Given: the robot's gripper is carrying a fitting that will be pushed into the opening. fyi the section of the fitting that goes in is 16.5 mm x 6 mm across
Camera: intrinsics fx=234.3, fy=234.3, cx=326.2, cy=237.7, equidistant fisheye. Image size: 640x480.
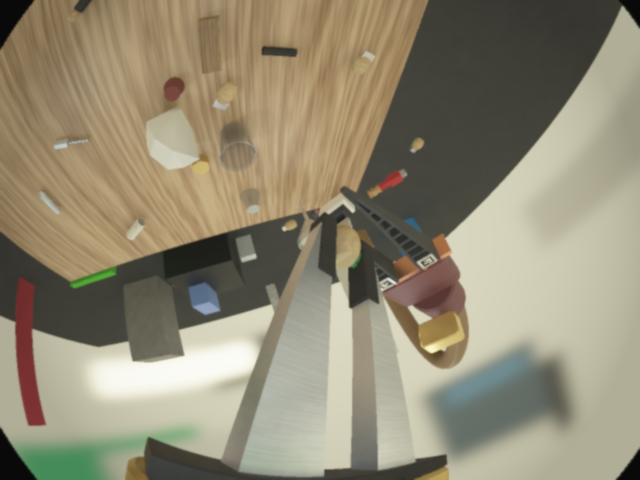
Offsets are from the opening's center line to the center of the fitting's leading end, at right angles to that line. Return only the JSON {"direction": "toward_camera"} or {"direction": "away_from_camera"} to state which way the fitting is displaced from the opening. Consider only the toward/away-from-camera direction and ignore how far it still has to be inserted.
{"direction": "toward_camera"}
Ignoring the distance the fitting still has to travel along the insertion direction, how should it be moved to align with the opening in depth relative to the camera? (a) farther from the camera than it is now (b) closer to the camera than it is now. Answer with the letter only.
a
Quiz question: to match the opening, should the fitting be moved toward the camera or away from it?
Away from it
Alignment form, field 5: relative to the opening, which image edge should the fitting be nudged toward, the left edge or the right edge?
Left edge
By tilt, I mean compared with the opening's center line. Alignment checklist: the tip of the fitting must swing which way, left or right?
right
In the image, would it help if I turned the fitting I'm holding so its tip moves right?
Yes
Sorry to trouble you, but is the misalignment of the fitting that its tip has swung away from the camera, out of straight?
Yes
